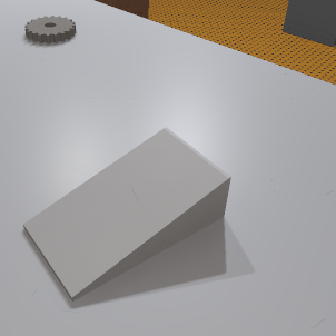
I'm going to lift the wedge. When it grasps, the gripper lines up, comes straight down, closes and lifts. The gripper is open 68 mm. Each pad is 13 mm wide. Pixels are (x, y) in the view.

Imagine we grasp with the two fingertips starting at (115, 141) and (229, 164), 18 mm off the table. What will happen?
A finger catches its edge, and pushes it aside.
